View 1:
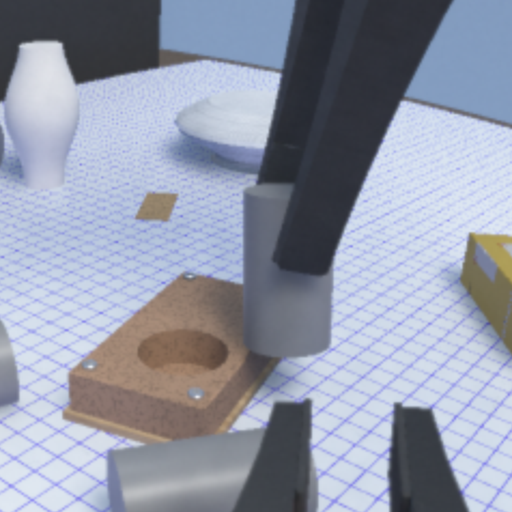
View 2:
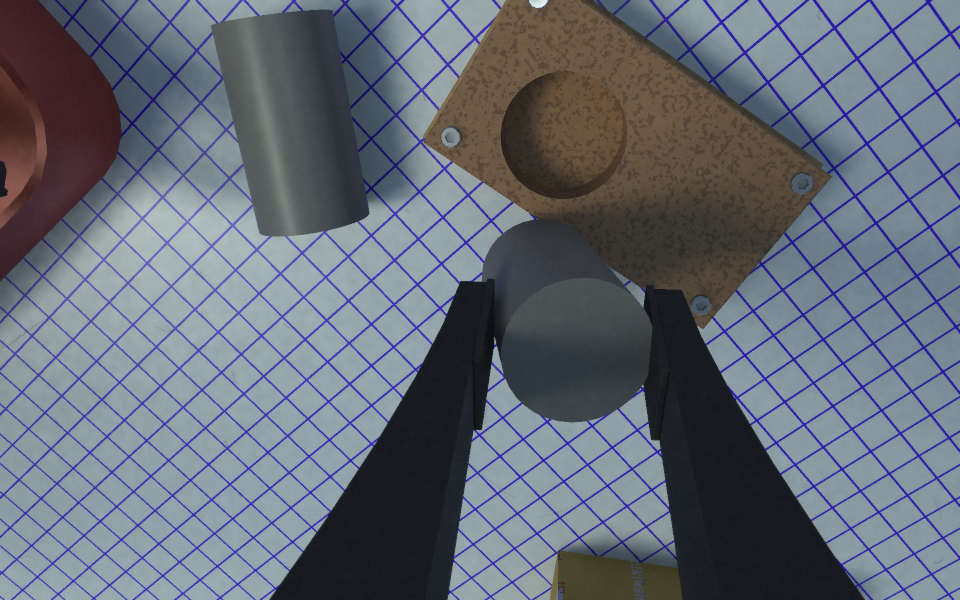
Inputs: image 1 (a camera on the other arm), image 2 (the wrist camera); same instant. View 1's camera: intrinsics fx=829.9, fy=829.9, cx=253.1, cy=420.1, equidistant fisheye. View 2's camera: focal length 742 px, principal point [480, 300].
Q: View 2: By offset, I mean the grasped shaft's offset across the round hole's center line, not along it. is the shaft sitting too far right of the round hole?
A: no
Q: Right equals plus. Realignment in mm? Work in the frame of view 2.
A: 5 mm
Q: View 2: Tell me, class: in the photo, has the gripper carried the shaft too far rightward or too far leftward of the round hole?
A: It has carried it too far leftward.
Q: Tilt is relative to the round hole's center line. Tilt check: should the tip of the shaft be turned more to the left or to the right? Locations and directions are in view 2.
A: right
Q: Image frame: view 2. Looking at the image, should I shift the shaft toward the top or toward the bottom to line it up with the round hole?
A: Shift it toward the top of the image.
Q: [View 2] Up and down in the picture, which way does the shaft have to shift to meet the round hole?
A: Up
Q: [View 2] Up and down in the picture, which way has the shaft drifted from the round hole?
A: Down
